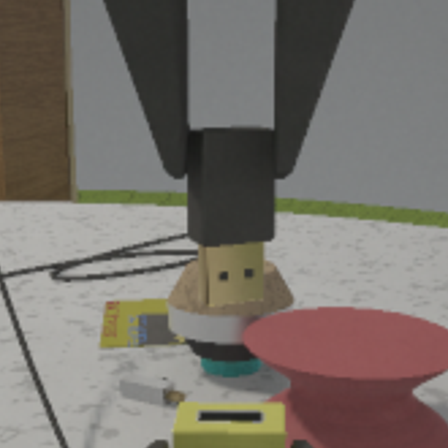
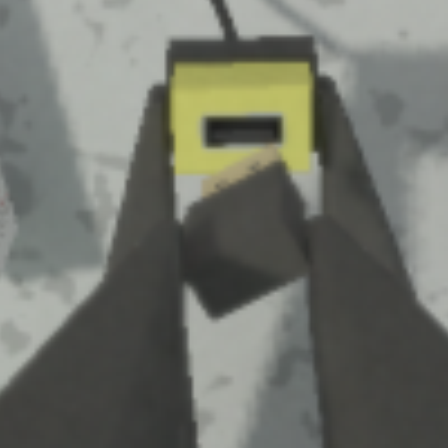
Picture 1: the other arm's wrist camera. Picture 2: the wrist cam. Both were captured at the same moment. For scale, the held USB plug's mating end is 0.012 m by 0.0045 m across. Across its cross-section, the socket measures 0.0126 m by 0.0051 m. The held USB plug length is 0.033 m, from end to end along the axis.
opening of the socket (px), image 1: (230,416)
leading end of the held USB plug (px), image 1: (231,300)
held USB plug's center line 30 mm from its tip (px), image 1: (231,146)
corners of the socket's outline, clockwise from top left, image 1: (200,410), (261,411), (261,422), (198,421)
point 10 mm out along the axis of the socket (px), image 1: (230,370)
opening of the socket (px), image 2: (242,131)
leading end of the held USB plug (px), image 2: (244,173)
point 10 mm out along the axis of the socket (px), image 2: (243,153)
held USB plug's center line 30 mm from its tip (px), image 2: (246,261)
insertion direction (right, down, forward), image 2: [-0.03, -0.45, 0.89]
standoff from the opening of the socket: 23.8 mm
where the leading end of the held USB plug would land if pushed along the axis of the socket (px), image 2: (243,119)
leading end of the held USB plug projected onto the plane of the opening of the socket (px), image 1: (231,412)
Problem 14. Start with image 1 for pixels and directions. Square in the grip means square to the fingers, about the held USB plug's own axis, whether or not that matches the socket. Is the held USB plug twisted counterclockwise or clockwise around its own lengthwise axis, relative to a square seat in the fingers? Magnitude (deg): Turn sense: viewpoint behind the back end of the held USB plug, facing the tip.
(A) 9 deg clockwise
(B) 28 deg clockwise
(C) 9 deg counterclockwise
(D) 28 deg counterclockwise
D
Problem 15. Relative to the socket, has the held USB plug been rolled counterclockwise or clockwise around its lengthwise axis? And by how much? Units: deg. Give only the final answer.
counterclockwise, 28 deg
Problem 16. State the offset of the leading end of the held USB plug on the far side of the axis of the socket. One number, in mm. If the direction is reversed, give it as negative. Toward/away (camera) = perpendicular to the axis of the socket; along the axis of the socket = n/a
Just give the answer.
2.0
